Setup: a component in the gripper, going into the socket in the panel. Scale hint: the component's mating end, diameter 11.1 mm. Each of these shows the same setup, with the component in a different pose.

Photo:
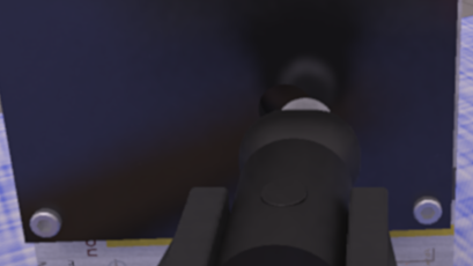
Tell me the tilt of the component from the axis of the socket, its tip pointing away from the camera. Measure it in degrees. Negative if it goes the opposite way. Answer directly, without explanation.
-4
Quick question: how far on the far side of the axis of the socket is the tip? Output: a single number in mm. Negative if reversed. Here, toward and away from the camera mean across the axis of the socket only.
-1
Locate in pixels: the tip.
x=306, y=119

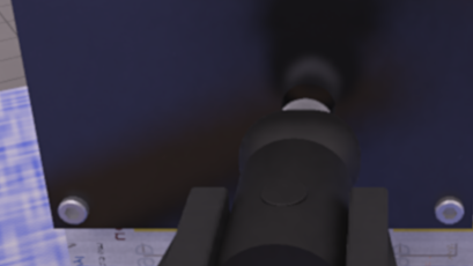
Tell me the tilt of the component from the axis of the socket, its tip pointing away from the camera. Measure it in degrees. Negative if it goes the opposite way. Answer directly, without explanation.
0
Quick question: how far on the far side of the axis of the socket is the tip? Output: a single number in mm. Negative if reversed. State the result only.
0
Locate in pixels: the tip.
x=306, y=120
